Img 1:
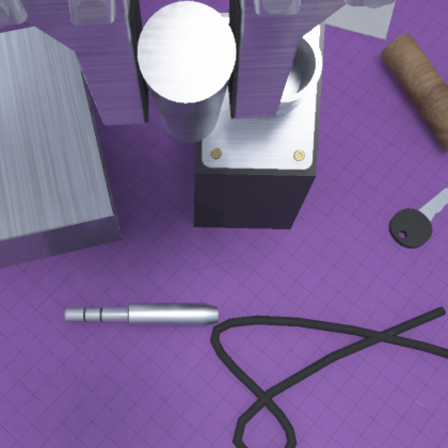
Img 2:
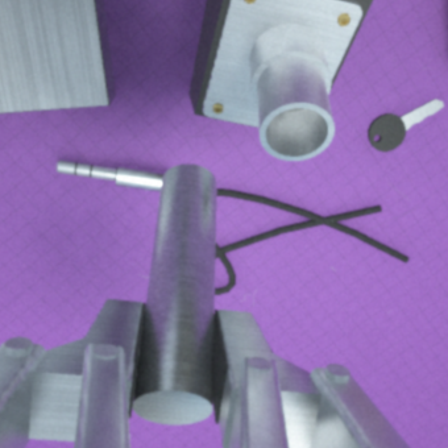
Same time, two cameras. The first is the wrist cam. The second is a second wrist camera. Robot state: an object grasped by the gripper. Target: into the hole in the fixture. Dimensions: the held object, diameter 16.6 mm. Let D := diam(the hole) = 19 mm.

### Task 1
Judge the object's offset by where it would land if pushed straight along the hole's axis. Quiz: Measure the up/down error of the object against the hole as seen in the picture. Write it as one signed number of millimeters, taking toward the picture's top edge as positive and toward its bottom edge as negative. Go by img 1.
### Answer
-16.1 mm

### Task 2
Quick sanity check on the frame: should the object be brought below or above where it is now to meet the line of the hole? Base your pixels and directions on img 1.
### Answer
Above

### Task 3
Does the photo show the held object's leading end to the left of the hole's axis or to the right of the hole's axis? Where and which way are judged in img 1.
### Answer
left

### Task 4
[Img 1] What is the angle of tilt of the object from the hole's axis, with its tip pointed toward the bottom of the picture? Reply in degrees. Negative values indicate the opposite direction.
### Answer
3

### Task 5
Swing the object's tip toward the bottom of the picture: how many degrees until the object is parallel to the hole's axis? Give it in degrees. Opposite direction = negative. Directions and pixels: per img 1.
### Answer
-3
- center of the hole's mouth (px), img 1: (285, 64)
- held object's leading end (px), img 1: (190, 113)
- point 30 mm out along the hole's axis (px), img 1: (305, 42)
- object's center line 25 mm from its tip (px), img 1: (189, 98)
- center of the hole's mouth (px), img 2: (296, 133)
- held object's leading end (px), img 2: (189, 184)
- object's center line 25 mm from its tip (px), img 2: (184, 248)
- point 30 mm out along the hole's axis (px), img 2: (306, 206)
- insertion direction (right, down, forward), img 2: [0.01, -0.76, 0.65]
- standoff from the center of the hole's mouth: 13.0 mm
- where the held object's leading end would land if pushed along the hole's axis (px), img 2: (191, 155)
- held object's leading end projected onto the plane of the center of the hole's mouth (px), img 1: (190, 117)

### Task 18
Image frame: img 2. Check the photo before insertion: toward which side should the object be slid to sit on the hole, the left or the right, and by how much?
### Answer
The right, 32.8 mm
